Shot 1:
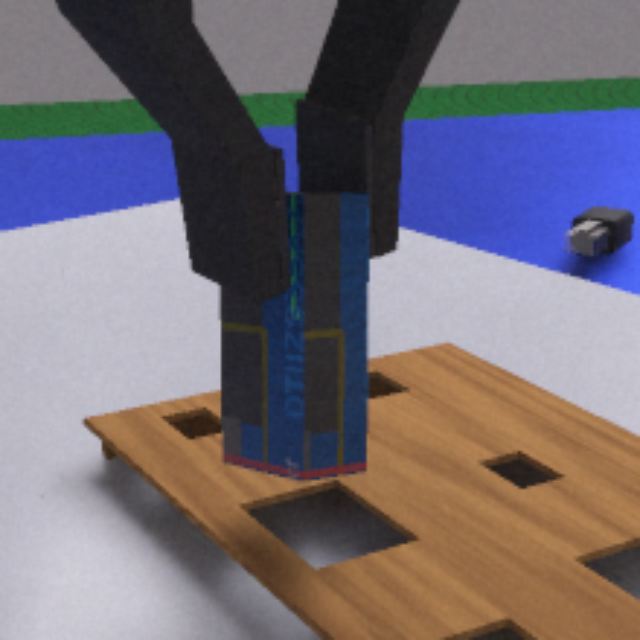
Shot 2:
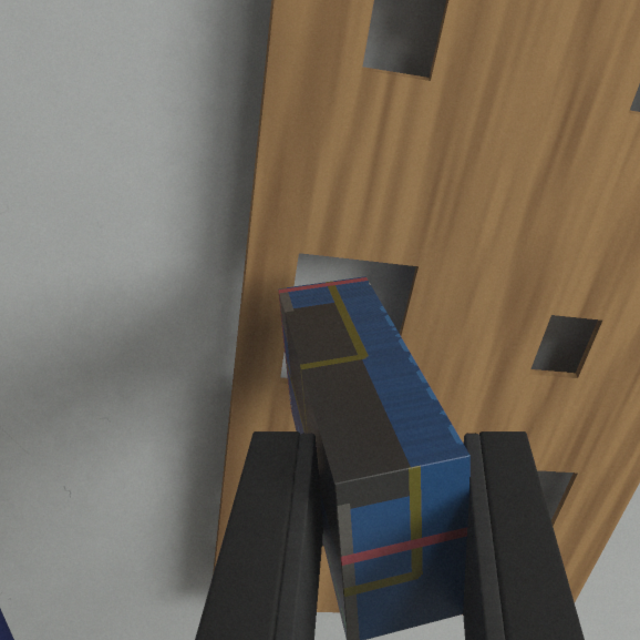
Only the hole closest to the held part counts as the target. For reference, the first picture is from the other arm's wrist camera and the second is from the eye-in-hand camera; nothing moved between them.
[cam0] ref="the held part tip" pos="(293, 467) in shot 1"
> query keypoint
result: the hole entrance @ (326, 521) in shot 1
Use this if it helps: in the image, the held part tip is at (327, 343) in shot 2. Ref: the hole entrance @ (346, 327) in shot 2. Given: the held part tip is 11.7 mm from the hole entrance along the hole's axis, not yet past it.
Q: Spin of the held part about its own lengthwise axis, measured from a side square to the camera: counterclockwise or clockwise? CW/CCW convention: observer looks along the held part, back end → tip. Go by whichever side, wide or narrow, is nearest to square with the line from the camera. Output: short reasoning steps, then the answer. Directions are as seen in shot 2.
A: Across its tip, its midline runs from (284, 350) to (368, 336)
Square to the camera, that would run from (286, 359) to (367, 328)
So it's rolled about 14° clockwise
=> clockwise

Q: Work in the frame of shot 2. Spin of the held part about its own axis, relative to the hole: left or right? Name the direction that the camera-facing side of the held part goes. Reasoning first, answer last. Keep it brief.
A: Across its tip, its midline runs from (284, 350) to (368, 336)
Matched to the hole, that would run from (284, 343) to (368, 344)
So it's rolled about 11° left
=> left

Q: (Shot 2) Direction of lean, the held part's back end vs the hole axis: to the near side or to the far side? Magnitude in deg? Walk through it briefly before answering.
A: Tip at (327, 343)
50 mm back along its center line: (397, 528)
If it were straight, that would be at (336, 580)
The difference has a component of 37.7 px to the near side
At about 4.74 px/mm, that's 37.7 / 4.74 = 8.0 mm
Its back end leans asin(8.0 / 50) = 9° that way, so its tip points to the far side
=> near side, 9°

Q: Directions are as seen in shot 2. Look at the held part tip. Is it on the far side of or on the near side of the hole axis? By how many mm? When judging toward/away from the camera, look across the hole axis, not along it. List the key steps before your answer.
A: Shot 2: tip at (327, 343), hole at (346, 327)
Shot 1: tip at (293, 467), hole at (326, 521)
Let g be the gap along the axis, d the offset away from shot 2's camera, and s the offset to the right in shot 2
s ≈ -4.0 mm
In shot 2 it looks 2.8 mm out along the axis: 0.61 g + 0.79 d + 0.02 s = 2.8
In shot 1 it looks 11.2 mm out along the axis: 0.9 g - 0.34 d + 0.29 s = 11.2
Solving: g = 11.7 mm, d = -5.4 mm
=> near side, 5.4 mm

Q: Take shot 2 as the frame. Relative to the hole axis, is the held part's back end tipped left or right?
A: right
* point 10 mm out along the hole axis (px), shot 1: (325, 477)
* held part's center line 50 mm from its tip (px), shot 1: (293, 216)
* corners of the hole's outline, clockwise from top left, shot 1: (237, 504), (336, 479), (421, 539), (315, 569)
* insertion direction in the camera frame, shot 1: [0.00, 0.90, 0.43]
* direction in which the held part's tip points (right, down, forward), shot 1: [-0.01, 0.98, 0.21]
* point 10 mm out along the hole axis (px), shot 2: (348, 358)
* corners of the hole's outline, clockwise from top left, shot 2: (298, 253), (418, 266), (387, 391), (279, 383)
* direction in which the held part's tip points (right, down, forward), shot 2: [-0.26, -0.37, 0.89]
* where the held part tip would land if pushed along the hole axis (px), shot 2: (325, 307)
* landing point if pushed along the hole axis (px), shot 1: (295, 519)

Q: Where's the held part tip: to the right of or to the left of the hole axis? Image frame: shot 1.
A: left

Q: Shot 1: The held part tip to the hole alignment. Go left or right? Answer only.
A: right
